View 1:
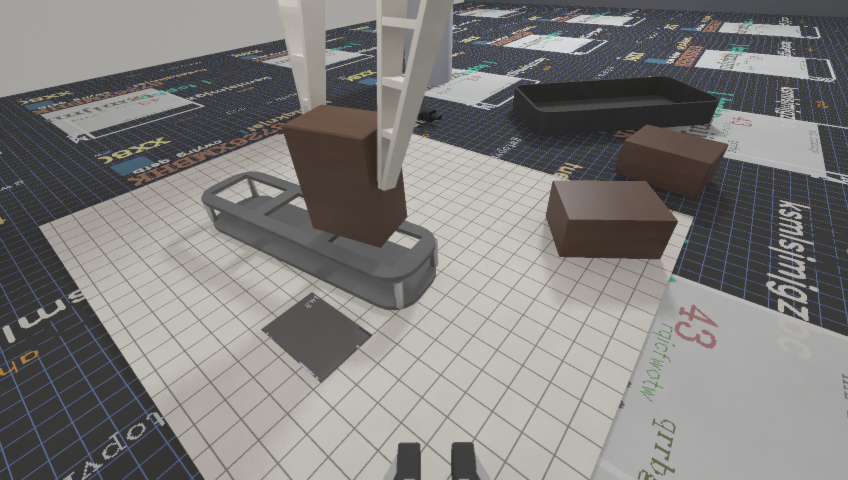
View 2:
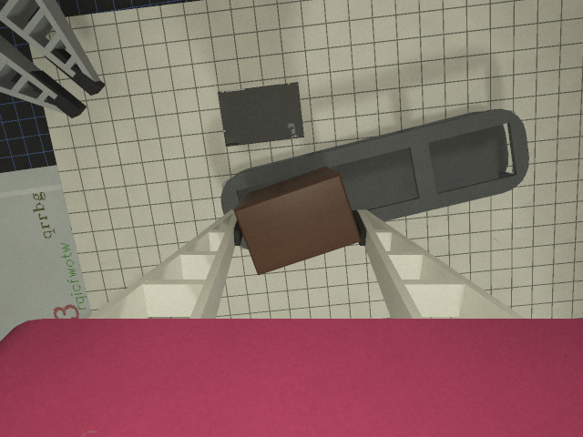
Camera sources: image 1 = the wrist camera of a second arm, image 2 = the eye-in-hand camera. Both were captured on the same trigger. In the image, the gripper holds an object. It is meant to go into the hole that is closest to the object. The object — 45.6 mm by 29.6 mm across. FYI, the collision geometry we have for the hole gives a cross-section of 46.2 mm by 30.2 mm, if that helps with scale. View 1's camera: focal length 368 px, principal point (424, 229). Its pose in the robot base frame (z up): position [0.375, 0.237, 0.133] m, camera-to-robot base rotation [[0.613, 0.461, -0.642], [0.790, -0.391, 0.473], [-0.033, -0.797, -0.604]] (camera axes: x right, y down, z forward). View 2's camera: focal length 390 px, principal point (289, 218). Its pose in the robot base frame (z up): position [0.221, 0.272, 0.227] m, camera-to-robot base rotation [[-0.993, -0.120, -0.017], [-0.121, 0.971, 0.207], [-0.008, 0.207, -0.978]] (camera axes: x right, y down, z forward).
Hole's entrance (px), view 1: (375, 238)
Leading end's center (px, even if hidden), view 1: (360, 223)
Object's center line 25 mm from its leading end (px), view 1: (353, 186)
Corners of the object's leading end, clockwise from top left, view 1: (315, 228), (344, 203), (405, 218), (380, 247)
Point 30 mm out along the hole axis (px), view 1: (368, 194)
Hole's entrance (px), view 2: (280, 205)
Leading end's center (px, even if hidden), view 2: (295, 204)
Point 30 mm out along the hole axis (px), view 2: (279, 216)
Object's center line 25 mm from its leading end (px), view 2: (296, 211)
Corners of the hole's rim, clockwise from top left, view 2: (236, 190), (313, 171), (325, 221), (249, 239)
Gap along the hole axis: 8 mm
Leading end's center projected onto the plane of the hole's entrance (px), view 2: (295, 201)
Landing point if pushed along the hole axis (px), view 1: (362, 234)

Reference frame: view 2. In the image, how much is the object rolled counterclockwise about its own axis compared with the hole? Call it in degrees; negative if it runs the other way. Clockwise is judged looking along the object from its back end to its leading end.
+5

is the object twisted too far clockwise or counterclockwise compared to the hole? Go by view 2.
counterclockwise

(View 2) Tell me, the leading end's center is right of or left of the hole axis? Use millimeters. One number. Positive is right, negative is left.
+9

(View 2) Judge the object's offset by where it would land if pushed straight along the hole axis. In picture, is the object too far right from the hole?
Yes

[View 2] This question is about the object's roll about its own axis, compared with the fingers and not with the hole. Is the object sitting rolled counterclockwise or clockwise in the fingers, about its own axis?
Counterclockwise

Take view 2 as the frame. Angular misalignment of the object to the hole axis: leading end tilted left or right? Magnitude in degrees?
1 deg left

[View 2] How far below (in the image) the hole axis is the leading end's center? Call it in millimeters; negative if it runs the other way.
-2

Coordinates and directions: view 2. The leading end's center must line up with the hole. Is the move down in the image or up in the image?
Down

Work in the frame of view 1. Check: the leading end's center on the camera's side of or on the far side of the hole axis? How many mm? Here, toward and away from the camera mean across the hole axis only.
6 mm to the far side

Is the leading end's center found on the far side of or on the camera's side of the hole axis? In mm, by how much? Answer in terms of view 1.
6 mm to the far side
